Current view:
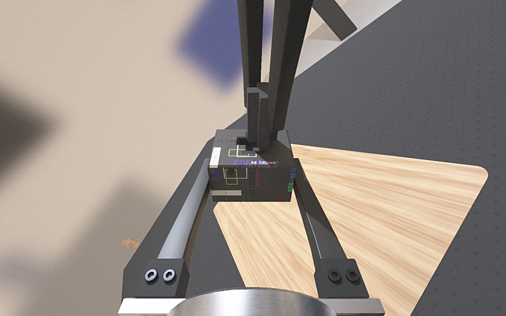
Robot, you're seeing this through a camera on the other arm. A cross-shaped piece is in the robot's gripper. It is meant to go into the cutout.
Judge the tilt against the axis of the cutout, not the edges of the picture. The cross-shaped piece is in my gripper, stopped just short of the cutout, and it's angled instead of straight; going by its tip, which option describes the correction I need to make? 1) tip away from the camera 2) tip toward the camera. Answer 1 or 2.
2

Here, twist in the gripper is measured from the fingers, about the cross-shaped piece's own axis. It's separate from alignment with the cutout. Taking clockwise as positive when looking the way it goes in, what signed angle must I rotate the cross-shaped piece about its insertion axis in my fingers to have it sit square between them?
-21°

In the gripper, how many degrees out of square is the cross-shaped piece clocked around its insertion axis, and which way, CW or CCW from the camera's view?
21° CW

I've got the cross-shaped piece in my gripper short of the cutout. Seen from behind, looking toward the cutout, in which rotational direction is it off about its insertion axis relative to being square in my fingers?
Clockwise

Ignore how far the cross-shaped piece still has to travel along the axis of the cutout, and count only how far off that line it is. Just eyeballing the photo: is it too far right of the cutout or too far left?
It's too far right.

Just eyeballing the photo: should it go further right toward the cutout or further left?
It should go further left.

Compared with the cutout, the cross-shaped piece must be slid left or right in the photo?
Left
